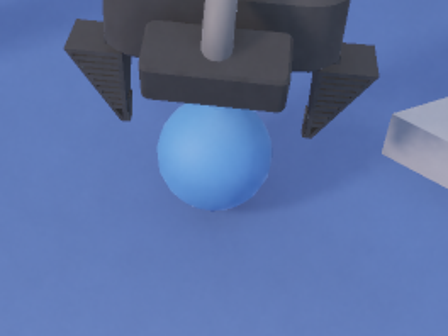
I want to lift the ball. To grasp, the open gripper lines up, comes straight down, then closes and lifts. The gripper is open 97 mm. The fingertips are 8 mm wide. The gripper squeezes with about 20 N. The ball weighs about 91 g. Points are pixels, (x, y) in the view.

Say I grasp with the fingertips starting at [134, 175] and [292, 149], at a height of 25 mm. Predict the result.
It's held firmly, and lifts cleanly.
